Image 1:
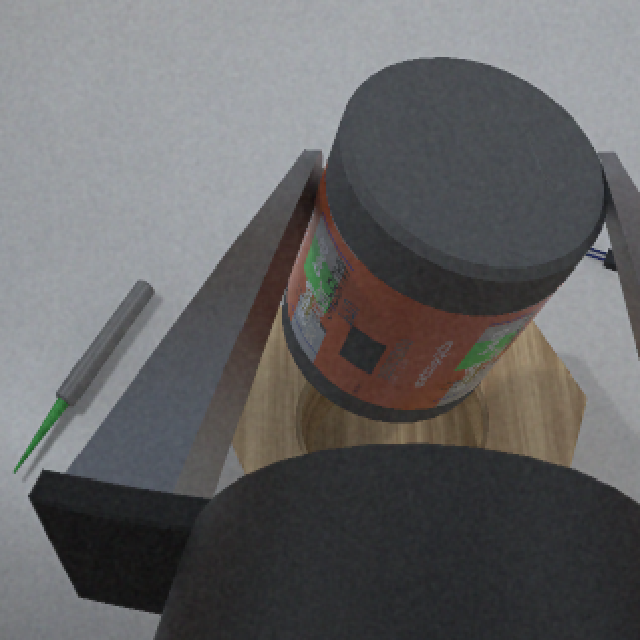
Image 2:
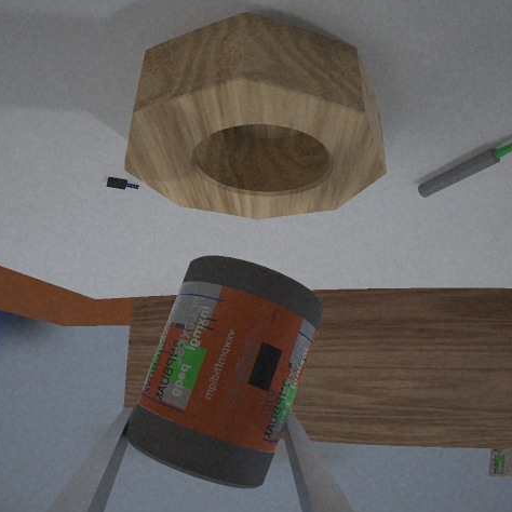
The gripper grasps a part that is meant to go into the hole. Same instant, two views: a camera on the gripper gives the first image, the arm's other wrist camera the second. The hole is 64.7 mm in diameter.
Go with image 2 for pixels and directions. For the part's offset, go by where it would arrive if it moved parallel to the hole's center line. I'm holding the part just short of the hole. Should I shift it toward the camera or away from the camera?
I should shift it toward the camera.
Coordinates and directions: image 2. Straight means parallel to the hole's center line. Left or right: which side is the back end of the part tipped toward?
Left
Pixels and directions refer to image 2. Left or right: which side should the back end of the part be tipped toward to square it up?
Right
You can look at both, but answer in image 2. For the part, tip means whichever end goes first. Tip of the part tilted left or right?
Right
